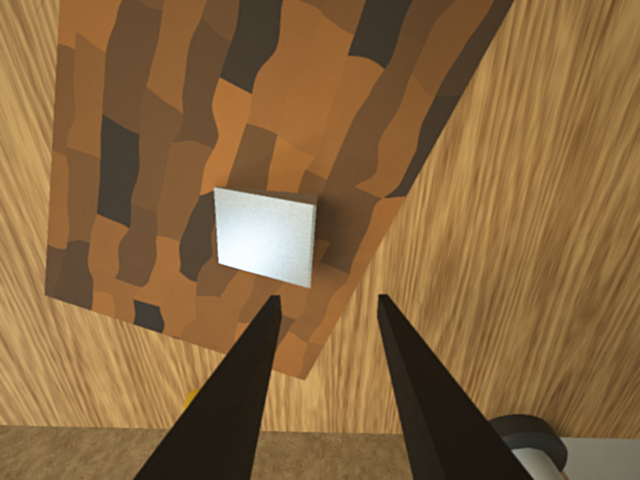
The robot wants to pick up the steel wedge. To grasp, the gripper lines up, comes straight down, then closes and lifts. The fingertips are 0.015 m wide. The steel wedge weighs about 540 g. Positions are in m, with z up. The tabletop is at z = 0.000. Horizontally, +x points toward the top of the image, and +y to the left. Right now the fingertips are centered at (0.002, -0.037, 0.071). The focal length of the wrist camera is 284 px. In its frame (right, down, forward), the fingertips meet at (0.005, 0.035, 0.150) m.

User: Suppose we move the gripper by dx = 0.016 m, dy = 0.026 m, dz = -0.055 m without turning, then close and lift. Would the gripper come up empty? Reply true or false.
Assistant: true

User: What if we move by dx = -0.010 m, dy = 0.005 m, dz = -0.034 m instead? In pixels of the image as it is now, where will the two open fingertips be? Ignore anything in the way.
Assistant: (282, 287) and (360, 287)

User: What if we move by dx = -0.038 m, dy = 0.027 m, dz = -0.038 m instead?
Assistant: (254, 317) and (326, 317)

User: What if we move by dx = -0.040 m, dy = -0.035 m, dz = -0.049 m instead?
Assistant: (340, 311) and (409, 311)

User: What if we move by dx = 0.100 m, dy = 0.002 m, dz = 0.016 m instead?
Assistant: (253, 92) and (401, 88)

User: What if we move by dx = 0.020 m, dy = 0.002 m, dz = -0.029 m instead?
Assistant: (283, 248) and (368, 247)

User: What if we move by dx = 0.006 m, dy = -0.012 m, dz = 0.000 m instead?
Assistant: (304, 296) and (402, 296)
